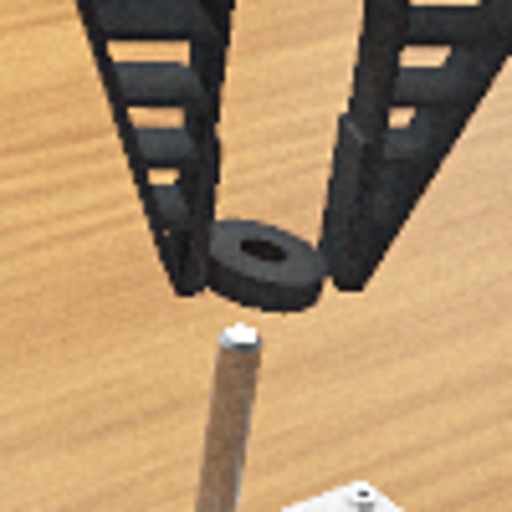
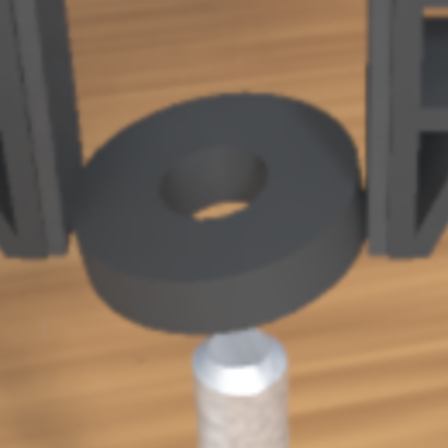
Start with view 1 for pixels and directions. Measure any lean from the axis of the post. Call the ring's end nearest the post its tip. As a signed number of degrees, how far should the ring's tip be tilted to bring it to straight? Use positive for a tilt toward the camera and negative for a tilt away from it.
-4°

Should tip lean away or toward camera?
away

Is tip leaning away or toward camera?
toward

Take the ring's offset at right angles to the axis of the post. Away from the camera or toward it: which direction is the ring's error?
Toward the camera.

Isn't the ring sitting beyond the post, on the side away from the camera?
No

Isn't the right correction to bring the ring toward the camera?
No

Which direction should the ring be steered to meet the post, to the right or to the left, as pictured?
It should be steered to the left.

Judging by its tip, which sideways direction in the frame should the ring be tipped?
Right
